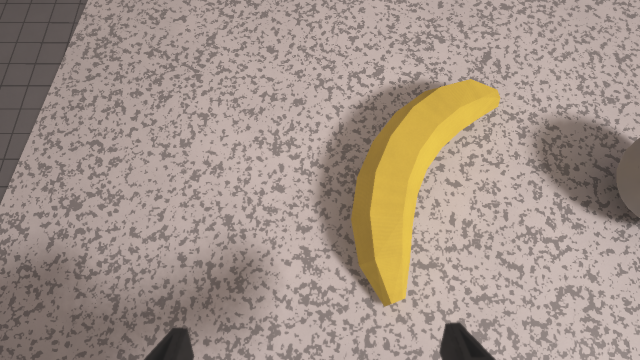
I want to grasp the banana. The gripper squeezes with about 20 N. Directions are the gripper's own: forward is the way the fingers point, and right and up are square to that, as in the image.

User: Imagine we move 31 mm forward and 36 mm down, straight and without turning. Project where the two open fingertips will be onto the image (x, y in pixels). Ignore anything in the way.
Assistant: [223, 338] and [410, 335]

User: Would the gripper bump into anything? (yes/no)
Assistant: no

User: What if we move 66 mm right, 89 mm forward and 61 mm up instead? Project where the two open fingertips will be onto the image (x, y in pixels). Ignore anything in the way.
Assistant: [360, 94] and [541, 92]

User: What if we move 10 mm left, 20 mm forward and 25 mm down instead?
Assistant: [190, 343] and [395, 339]
